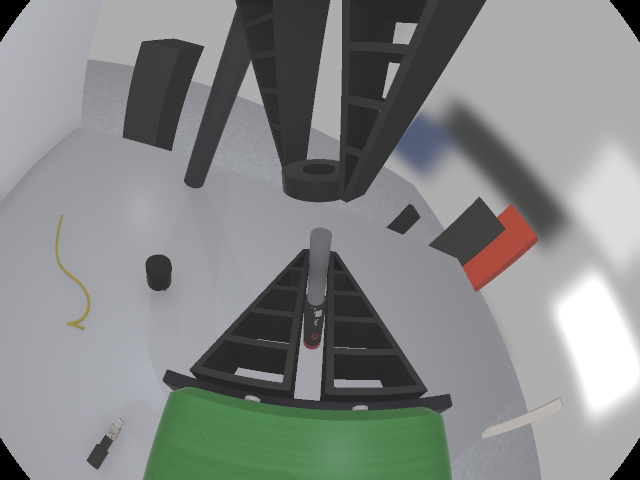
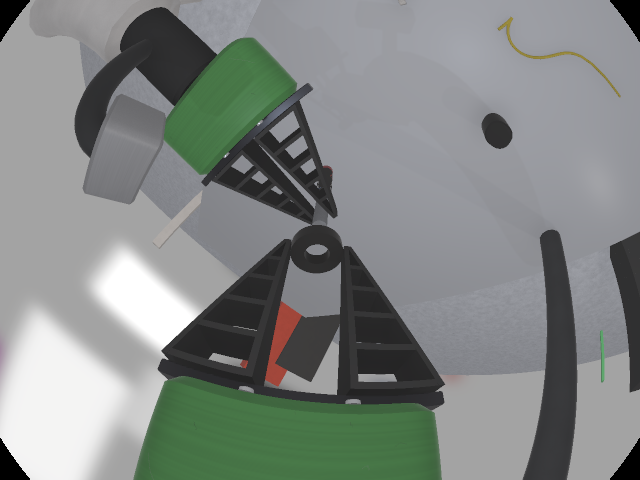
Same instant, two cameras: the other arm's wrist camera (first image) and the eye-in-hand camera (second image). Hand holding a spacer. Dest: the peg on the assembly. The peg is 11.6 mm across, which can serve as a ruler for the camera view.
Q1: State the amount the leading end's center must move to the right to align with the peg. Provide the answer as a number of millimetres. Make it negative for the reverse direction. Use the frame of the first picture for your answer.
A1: +2.9
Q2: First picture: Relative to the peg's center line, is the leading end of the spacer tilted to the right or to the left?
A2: right
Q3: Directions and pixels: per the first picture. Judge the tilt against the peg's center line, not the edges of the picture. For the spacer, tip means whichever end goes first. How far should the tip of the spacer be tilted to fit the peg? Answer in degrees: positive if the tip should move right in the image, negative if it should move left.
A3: -3.8°
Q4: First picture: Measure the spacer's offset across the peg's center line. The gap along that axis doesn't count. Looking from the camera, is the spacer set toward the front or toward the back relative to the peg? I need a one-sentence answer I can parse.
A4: It is set toward the front.
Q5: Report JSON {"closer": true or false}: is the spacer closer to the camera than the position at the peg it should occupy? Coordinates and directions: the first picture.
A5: {"closer": true}
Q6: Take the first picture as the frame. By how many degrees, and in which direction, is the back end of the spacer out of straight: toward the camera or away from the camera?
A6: 4.0°, away from the camera
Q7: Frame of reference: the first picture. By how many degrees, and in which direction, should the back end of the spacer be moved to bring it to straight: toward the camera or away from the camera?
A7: 4.0°, toward the camera
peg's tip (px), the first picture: [321, 234]
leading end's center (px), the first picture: [318, 186]
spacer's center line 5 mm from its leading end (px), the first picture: [318, 176]
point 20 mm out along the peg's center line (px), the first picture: [324, 201]
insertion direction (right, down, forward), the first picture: [-0.06, 0.77, 0.63]
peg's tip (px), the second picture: [319, 227]
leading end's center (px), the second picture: [316, 245]
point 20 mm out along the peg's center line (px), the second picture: [317, 242]
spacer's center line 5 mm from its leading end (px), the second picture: [316, 250]
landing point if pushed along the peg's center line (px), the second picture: [319, 222]
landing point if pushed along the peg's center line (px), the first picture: [315, 237]
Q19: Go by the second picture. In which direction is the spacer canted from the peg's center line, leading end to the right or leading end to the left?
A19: left
